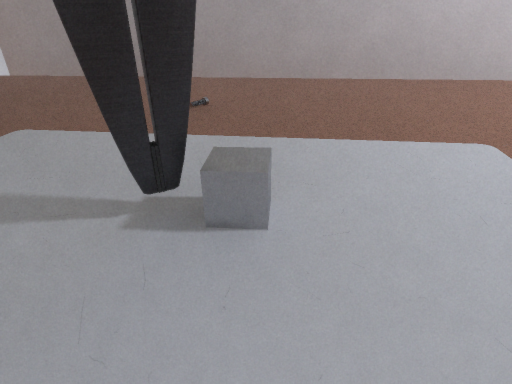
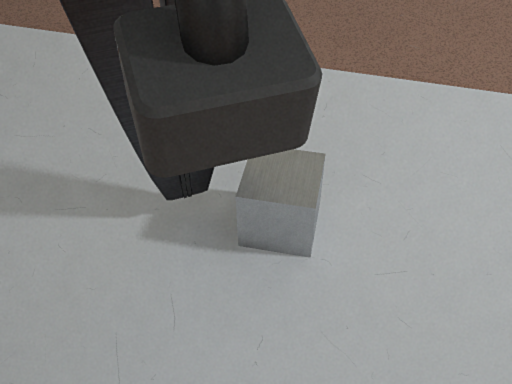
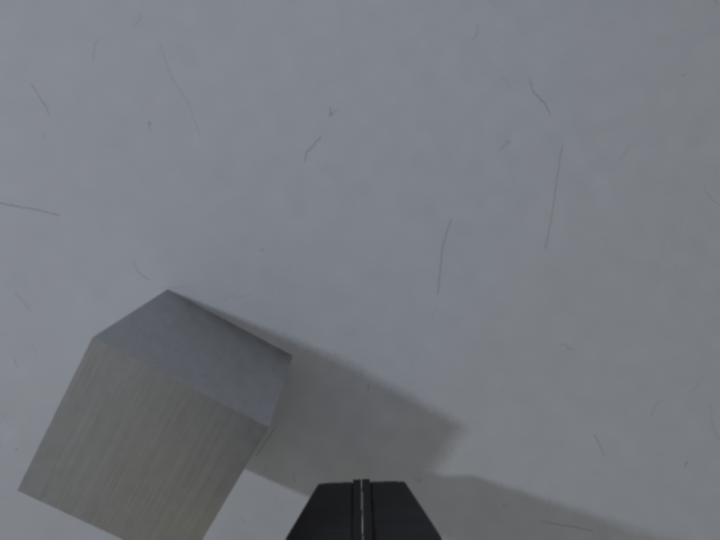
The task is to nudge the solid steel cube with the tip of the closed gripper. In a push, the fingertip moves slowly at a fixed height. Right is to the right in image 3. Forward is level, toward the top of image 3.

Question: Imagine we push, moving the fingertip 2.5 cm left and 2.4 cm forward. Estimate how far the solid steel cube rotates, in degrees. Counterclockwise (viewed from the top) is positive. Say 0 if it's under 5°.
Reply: 17
